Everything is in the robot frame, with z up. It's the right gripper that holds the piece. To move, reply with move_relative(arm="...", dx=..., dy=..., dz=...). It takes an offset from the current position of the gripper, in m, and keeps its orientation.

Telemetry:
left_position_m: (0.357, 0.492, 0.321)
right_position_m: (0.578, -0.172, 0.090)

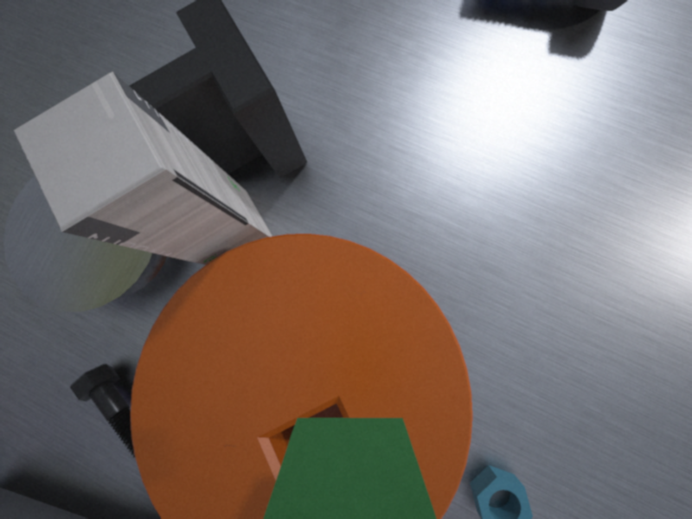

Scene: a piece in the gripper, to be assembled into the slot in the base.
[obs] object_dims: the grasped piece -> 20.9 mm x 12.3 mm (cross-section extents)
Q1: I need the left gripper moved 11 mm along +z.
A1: move_relative(arm="left", dx=0.000, dy=0.000, dz=0.011)
